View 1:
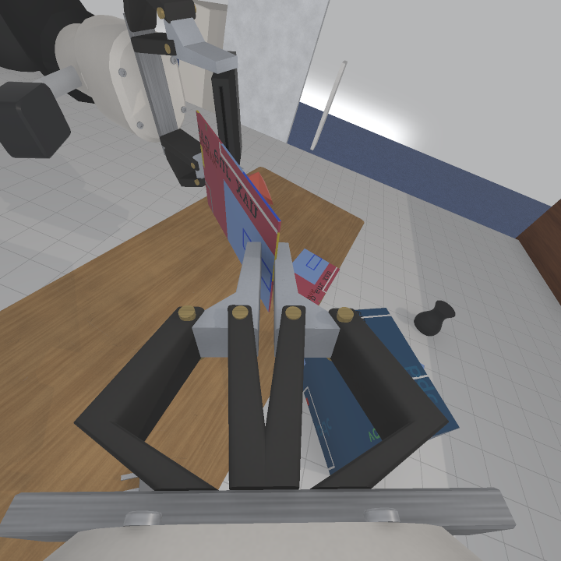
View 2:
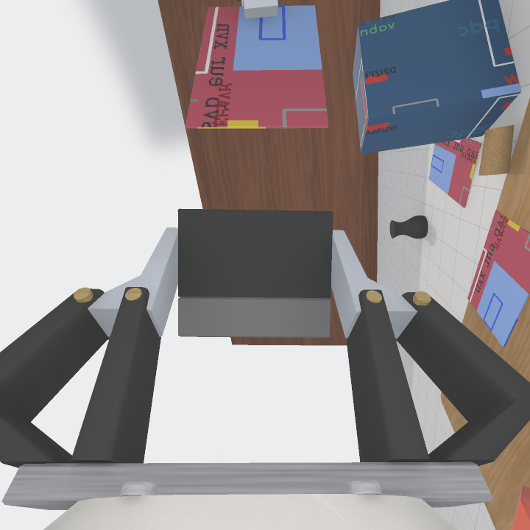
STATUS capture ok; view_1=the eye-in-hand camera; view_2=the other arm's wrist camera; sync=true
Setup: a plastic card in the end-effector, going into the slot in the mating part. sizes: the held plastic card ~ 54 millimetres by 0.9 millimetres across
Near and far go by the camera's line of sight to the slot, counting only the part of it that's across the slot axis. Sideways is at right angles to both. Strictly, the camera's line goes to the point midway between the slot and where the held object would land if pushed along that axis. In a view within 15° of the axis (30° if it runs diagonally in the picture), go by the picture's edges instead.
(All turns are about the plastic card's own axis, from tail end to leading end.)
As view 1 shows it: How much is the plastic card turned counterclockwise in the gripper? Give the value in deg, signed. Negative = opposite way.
-3.2
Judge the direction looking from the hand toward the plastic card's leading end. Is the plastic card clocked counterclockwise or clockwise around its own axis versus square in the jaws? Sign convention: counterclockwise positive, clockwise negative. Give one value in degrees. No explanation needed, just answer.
-3.2
